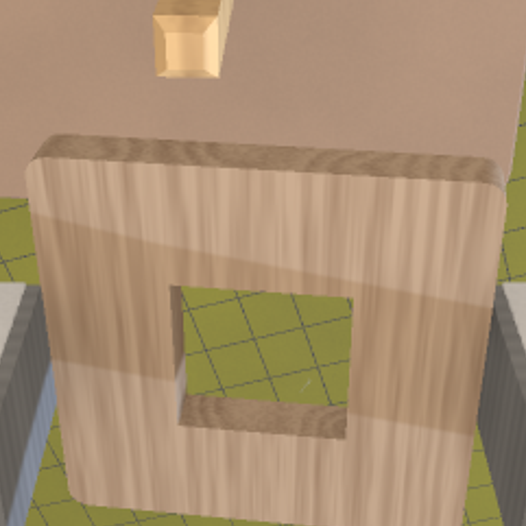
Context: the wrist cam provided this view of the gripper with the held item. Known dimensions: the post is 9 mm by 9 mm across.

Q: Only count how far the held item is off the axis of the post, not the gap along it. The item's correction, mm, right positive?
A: -15.8 mm

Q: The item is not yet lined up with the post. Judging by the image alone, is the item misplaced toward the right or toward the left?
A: Toward the right

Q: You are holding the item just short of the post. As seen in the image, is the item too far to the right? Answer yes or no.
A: Yes

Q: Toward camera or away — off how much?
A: 19.5 mm away from the camera.

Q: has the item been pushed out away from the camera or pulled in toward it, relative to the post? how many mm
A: pushed out away from the camera, 19.5 mm

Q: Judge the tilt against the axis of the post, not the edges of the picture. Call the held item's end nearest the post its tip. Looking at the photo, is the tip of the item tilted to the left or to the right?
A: To the right.

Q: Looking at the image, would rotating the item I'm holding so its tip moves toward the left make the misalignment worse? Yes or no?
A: No

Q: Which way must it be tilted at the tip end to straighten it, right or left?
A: left
